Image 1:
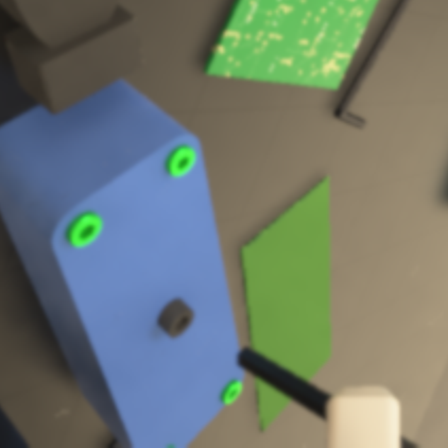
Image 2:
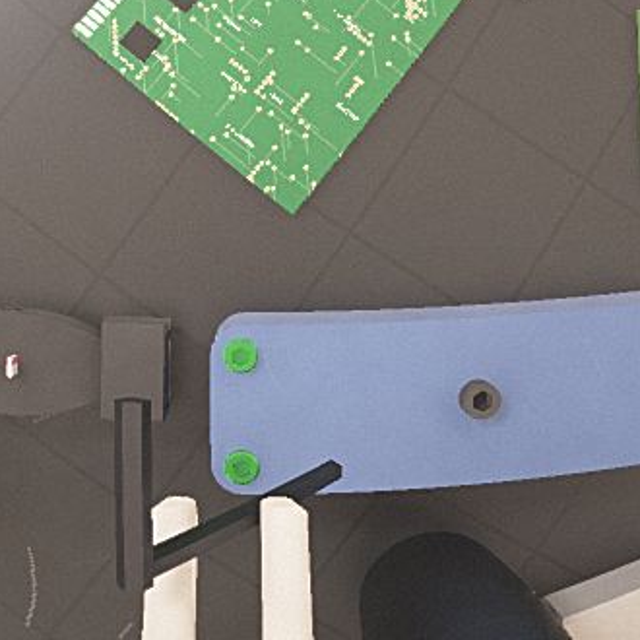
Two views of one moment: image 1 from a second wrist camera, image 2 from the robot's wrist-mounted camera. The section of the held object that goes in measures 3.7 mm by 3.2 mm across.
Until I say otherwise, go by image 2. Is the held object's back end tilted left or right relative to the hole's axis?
Left
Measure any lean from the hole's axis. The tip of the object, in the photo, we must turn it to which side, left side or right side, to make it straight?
left
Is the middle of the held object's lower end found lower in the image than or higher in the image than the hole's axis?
Lower
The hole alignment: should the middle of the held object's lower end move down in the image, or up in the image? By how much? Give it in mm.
4 mm up
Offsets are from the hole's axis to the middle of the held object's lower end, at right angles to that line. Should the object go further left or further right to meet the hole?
right
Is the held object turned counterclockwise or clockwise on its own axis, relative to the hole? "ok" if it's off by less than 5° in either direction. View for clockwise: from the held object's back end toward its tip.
ok
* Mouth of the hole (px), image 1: (181, 324)
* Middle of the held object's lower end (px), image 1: (243, 356)
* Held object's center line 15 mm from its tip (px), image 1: (295, 387)
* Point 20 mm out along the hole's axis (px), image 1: (239, 384)
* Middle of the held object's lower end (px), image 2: (332, 470)
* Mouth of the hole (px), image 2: (482, 401)
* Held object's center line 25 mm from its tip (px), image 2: (254, 511)
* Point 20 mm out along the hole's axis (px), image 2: (511, 420)
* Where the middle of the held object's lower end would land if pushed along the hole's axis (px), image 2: (318, 430)
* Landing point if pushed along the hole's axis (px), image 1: (143, 256)
